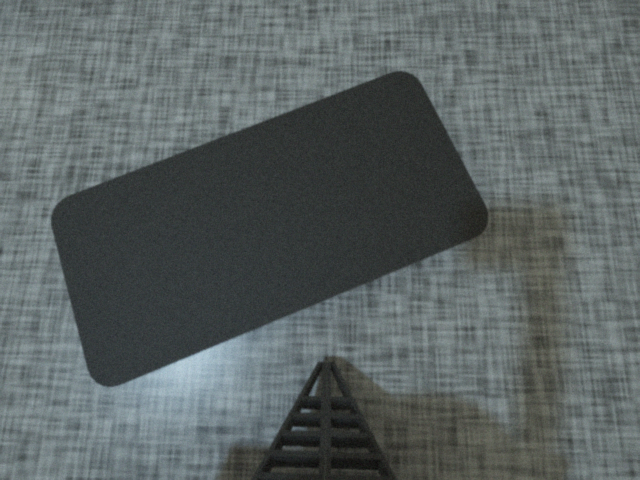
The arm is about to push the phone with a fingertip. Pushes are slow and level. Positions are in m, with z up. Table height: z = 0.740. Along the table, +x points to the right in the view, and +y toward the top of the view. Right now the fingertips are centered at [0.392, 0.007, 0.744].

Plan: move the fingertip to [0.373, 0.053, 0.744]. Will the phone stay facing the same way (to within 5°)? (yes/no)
yes

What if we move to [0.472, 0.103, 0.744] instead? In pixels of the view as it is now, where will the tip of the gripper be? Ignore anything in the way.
[512, 129]

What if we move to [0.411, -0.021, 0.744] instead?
[380, 447]

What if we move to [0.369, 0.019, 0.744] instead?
[267, 331]

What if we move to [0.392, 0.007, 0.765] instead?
[326, 378]
